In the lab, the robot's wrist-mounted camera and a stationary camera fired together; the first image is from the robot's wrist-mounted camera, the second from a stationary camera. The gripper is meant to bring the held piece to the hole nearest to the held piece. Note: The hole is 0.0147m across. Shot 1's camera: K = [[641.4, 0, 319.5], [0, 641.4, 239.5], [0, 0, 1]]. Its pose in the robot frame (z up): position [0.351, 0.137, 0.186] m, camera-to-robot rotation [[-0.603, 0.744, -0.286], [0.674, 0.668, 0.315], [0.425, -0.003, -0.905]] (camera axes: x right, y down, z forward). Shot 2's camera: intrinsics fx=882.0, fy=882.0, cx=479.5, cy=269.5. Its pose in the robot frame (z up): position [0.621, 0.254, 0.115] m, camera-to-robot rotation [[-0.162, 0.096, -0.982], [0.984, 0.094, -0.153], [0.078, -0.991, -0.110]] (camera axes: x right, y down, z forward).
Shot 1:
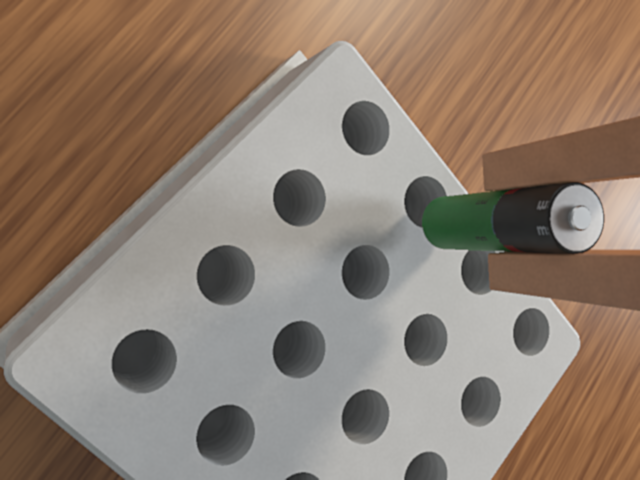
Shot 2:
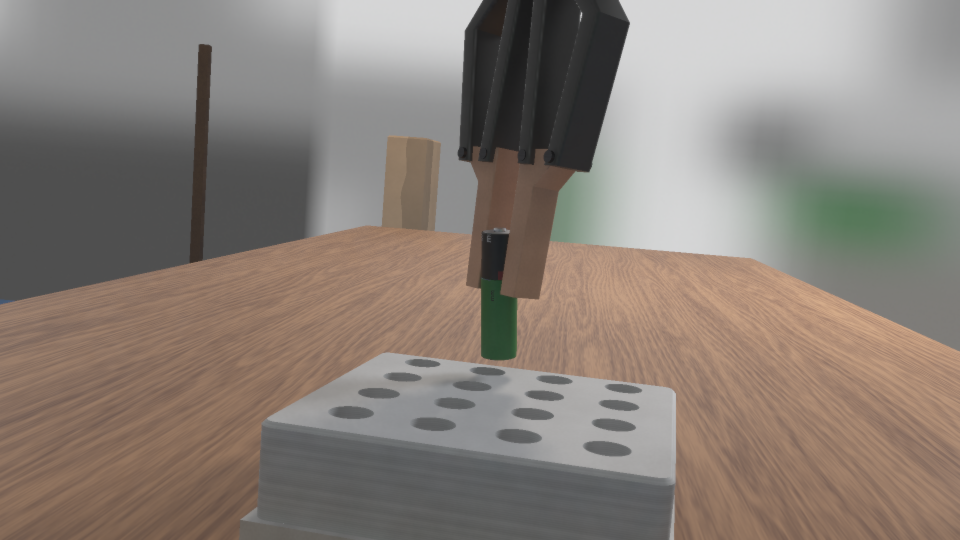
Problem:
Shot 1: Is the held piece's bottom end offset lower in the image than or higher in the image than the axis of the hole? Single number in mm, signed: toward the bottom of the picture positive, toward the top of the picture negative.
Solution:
6.0
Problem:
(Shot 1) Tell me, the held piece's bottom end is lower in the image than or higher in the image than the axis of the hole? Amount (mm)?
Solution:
6.0 mm lower
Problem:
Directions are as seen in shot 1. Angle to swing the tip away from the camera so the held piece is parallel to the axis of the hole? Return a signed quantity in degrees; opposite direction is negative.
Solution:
-5.3
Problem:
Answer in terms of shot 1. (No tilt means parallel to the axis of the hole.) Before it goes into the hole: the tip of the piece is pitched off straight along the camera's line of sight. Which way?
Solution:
Away from the lens
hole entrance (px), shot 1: (426, 202)
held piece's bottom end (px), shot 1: (444, 222)
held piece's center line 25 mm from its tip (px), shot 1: (500, 220)
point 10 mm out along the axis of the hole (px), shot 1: (447, 200)
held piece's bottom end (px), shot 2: (498, 356)
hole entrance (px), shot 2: (487, 371)
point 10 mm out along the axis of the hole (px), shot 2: (489, 347)
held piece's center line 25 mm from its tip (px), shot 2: (499, 294)
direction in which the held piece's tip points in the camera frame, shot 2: [0.00, 0.99, 0.17]
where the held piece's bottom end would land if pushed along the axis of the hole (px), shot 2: (497, 374)
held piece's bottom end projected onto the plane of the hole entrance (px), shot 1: (428, 223)
